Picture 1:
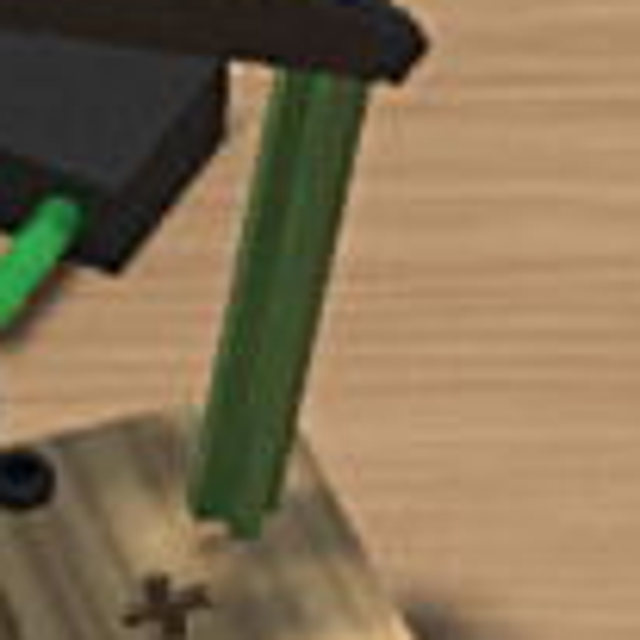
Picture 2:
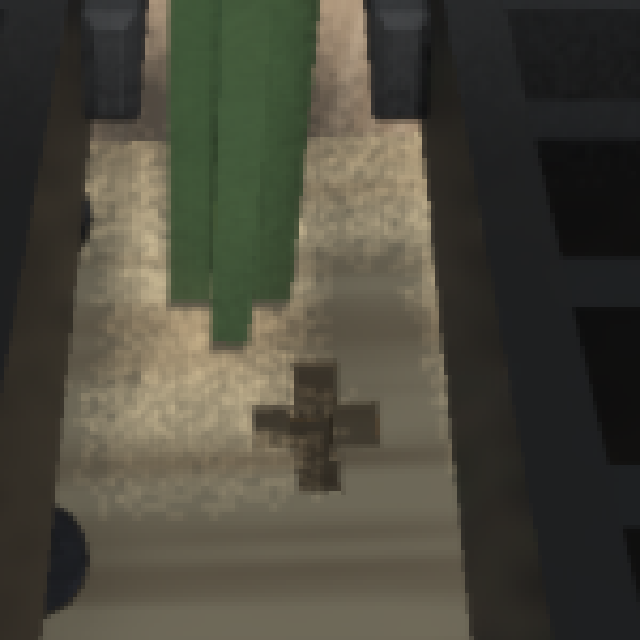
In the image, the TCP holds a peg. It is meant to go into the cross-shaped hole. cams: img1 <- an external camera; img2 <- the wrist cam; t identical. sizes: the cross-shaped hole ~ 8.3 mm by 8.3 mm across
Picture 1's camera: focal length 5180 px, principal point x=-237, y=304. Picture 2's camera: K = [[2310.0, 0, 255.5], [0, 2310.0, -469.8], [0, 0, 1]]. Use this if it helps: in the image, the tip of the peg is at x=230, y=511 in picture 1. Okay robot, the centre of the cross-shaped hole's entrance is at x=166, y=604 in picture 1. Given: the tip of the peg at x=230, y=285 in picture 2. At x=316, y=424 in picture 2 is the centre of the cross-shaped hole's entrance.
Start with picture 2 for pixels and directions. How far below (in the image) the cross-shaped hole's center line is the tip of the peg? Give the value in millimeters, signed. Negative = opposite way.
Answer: -8.0
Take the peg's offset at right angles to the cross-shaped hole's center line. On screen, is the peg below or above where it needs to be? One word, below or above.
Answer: above
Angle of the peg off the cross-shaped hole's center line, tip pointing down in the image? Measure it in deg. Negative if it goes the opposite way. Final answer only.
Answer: 6
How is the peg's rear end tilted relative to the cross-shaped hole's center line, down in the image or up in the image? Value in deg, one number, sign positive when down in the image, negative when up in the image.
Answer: -6
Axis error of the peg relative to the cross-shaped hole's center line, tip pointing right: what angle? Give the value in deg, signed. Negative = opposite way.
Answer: -2
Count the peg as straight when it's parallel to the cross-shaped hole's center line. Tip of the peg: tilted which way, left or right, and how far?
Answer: 2° to the left
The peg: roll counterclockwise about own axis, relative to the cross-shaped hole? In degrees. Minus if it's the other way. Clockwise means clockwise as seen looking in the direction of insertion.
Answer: -2
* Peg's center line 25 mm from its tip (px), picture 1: x=272, y=316
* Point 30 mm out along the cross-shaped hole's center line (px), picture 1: x=174, y=371
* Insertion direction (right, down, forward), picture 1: [0.03, 0.72, 0.69]
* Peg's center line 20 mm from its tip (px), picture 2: x=236, y=153
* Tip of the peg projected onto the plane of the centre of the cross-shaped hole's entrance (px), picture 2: x=230, y=302
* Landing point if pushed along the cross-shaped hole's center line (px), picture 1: x=229, y=542
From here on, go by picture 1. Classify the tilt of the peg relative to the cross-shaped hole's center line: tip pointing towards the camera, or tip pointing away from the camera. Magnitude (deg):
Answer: 1° towards
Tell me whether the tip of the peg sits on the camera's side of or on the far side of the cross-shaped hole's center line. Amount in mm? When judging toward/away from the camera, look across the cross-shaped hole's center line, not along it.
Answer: 8.2 mm to the far side
